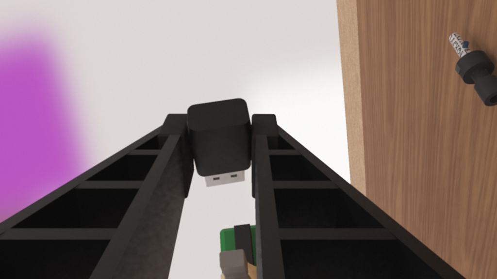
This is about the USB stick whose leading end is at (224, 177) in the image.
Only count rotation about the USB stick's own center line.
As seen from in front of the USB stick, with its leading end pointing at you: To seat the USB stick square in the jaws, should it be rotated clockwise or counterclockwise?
counterclockwise

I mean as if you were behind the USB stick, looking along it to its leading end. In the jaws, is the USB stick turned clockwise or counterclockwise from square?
counterclockwise
